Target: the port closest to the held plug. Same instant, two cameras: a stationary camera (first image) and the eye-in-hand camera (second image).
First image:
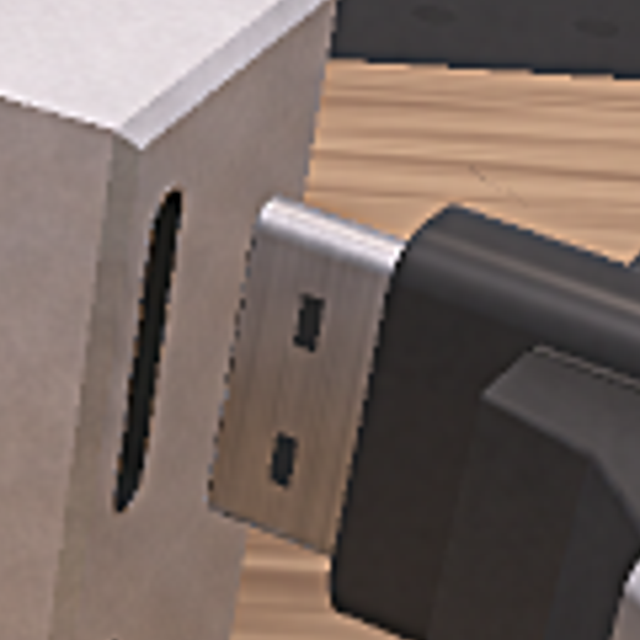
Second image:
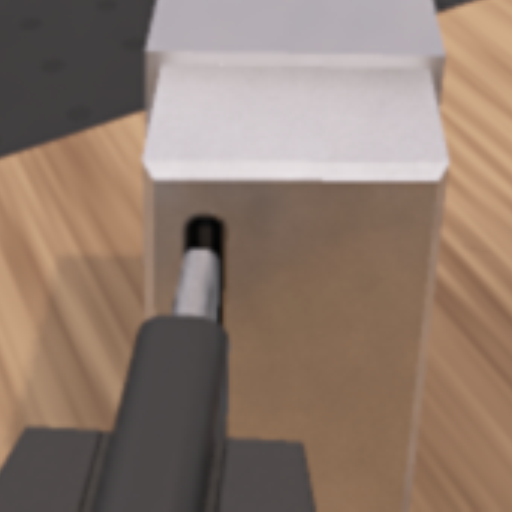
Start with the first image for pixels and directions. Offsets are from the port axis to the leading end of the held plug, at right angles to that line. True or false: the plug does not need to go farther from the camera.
False

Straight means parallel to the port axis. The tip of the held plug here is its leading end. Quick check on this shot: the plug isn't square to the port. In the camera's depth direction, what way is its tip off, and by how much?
Away from the camera, 3°

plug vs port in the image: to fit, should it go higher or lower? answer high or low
low

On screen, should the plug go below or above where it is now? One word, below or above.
below

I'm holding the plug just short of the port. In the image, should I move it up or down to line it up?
down

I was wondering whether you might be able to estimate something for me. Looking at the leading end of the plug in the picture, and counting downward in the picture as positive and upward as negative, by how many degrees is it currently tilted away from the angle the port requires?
-3°

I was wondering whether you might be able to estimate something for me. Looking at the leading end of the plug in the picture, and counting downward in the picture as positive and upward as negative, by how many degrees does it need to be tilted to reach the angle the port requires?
+3°
